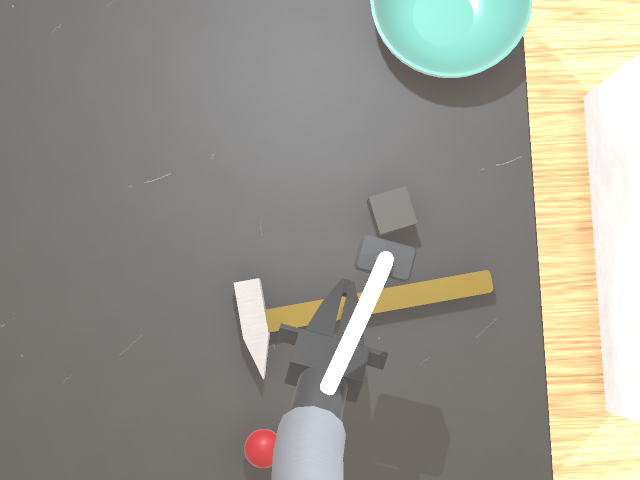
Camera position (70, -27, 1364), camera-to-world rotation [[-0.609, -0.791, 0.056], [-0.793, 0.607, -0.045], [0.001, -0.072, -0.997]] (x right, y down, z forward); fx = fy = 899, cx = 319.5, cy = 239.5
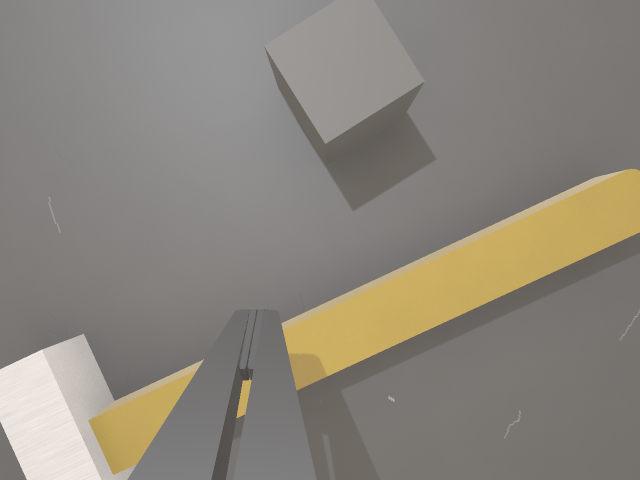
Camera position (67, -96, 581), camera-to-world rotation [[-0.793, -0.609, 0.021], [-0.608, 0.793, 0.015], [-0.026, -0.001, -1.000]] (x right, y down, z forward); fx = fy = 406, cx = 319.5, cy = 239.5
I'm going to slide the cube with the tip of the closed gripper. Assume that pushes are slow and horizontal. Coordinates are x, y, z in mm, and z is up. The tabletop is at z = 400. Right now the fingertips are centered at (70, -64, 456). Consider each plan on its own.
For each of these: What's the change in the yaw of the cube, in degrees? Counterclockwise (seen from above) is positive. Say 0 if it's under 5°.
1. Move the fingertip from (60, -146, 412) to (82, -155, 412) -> 10
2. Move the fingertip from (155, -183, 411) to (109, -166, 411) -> -32
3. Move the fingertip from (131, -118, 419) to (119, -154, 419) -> -22
